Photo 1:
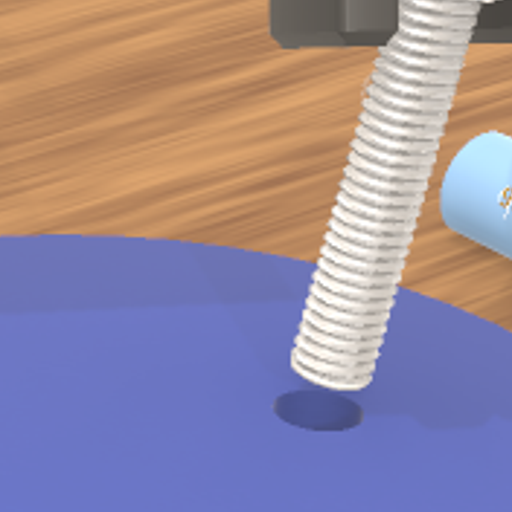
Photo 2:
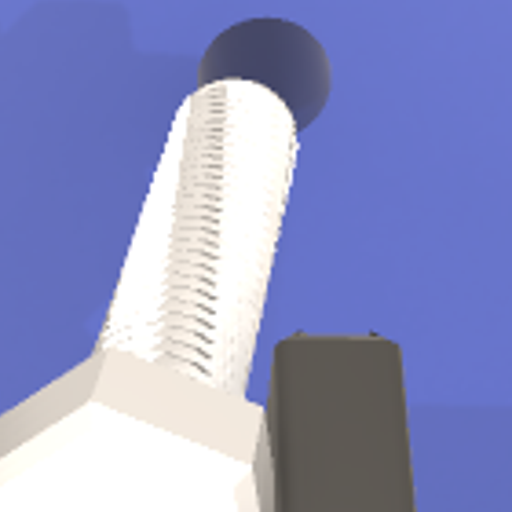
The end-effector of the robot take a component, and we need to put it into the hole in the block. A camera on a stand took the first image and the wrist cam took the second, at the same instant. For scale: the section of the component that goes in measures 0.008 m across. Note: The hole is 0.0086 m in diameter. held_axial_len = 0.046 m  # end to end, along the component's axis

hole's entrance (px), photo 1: (318, 410)
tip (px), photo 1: (329, 372)
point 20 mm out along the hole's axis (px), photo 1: (342, 214)
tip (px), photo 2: (236, 134)
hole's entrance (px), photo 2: (264, 80)
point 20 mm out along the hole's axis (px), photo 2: (281, 223)
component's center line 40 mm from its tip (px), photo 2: (137, 482)
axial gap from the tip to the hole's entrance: 2.6 mm
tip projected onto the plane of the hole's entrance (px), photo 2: (235, 117)
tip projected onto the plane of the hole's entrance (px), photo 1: (326, 397)
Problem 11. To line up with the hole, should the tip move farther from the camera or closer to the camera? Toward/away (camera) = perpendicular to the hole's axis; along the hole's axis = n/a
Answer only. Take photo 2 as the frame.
closer
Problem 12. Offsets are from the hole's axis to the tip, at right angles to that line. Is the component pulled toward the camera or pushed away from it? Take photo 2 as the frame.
pushed
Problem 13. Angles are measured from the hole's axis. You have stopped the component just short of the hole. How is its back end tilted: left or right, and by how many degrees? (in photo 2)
Left, 8°
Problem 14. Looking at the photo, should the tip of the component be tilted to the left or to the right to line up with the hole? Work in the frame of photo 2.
To the left.
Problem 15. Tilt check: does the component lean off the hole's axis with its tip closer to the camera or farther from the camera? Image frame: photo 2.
farther
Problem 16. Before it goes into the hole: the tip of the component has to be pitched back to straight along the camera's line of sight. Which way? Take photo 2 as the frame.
Toward the lens
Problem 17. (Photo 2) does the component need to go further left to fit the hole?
no
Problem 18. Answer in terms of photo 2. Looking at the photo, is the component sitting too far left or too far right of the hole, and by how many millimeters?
Too far left, 2.1 mm
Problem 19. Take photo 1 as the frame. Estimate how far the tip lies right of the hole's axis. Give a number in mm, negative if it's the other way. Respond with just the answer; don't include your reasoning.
0.6
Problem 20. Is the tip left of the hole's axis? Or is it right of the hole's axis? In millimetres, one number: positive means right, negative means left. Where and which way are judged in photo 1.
0.6
